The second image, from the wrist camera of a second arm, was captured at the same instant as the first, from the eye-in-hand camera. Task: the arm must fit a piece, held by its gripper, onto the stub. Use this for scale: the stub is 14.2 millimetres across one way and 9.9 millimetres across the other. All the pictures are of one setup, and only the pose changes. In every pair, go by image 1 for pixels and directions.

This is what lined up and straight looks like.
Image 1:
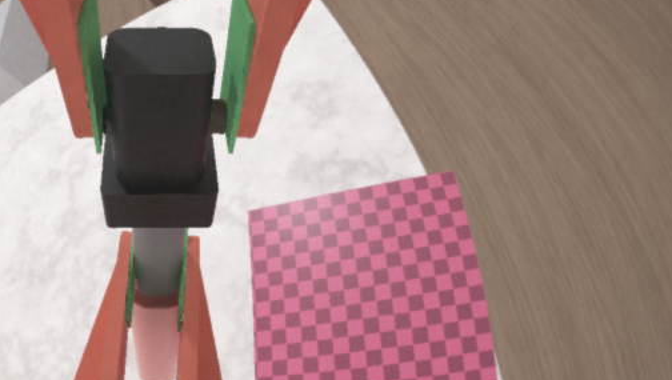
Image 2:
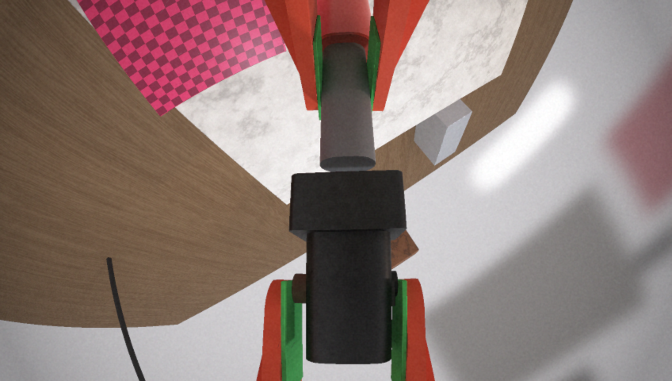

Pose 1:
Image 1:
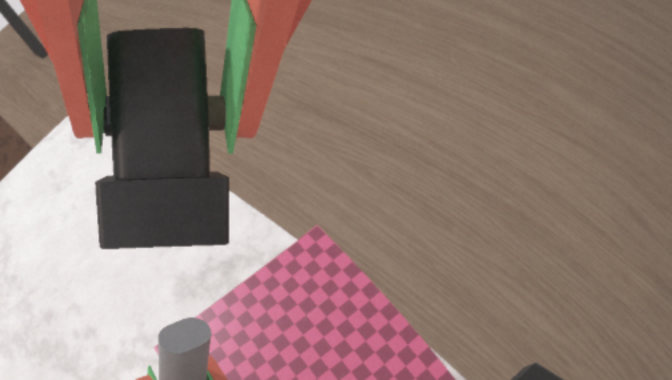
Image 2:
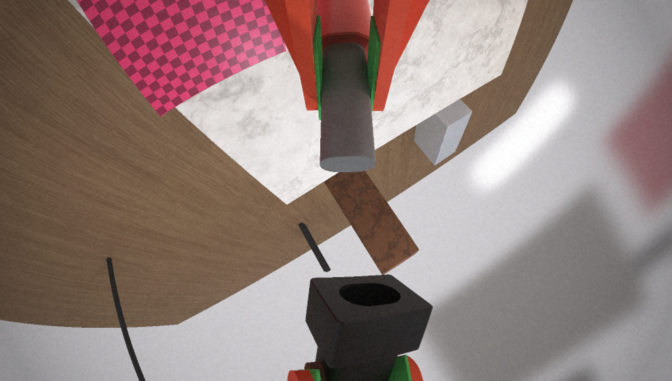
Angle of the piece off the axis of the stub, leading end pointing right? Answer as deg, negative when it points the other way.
2

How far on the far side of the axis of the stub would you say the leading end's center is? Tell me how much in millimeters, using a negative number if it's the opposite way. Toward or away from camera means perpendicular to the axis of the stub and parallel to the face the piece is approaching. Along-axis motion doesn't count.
-1
